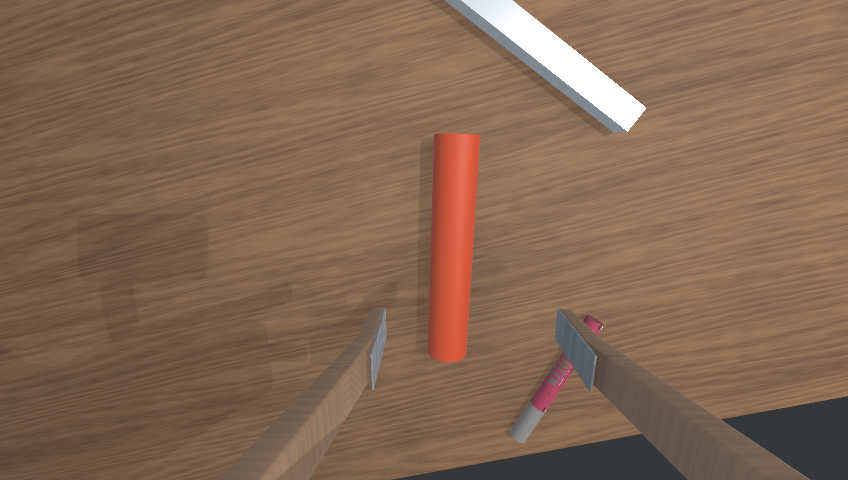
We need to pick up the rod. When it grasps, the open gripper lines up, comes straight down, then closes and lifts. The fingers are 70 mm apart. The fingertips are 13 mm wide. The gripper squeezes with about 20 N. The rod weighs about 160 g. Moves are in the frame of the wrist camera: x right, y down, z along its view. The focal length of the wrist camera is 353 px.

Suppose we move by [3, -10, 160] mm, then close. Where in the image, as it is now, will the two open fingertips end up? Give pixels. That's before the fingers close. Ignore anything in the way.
[409, 267] and [490, 268]

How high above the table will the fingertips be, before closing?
8 mm

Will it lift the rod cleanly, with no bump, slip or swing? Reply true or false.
true

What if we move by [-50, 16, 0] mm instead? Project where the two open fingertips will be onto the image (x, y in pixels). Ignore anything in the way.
[266, 360] and [434, 362]

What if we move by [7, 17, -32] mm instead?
[396, 398] and [613, 401]

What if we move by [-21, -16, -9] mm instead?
[329, 287] and [510, 288]

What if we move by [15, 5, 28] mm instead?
[422, 319] and [564, 320]

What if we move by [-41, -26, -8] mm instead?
[280, 260] and [458, 261]

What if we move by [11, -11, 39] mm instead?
[414, 284] and [548, 285]

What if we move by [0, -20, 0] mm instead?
[386, 273] and [555, 274]

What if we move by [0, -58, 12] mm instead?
[389, 187] and [546, 187]
